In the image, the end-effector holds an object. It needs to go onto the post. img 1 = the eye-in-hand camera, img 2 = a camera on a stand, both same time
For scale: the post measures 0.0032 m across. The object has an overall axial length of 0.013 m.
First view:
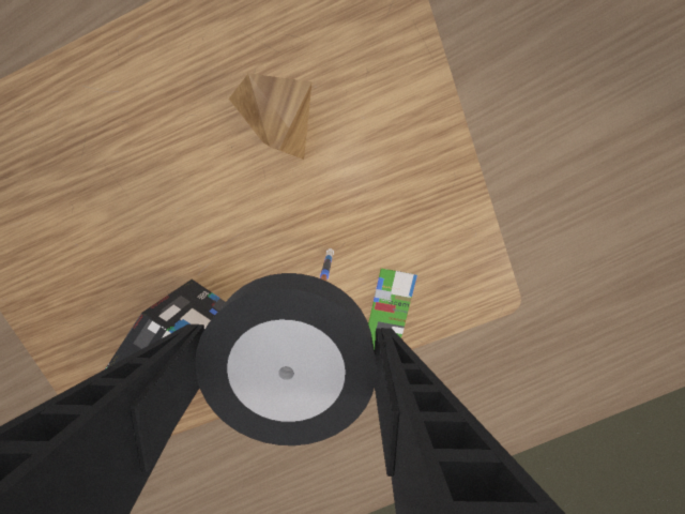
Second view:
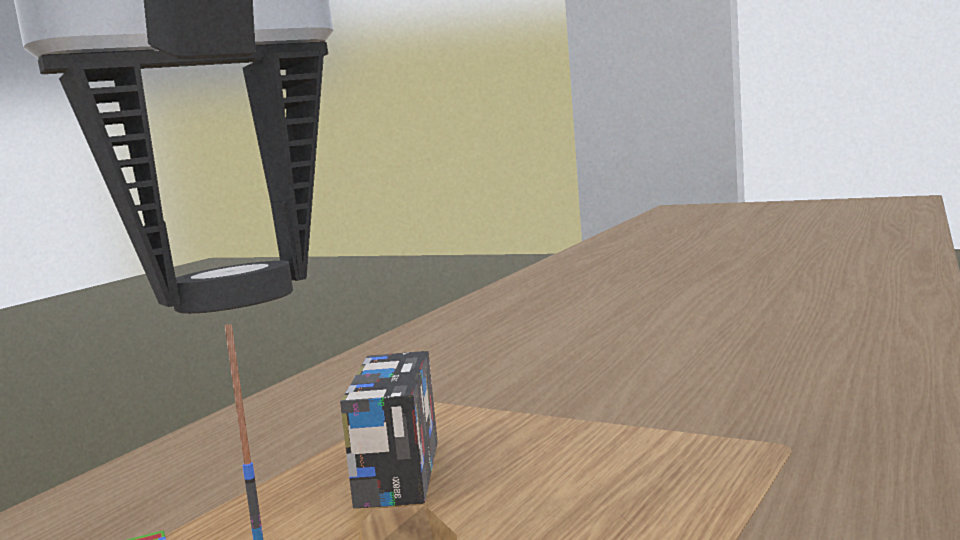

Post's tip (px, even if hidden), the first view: (311, 331)
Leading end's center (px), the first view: (292, 347)
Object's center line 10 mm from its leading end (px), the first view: (288, 366)
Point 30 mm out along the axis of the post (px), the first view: (298, 383)
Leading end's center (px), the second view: (235, 300)
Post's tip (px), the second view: (228, 324)
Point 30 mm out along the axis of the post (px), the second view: (218, 257)
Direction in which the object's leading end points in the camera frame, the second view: [0.13, 0.98, 0.14]
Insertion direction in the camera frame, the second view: [0.09, 0.98, 0.16]
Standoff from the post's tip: 10 mm
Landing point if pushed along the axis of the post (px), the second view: (238, 322)
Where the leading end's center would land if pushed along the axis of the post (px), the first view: (297, 333)

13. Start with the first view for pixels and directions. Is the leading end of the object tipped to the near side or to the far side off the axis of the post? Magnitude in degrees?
Near side, 2 degrees

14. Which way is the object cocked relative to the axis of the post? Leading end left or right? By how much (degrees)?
Left, 2 degrees

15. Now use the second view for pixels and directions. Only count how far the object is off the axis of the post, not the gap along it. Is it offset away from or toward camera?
Away

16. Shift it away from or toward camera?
Toward
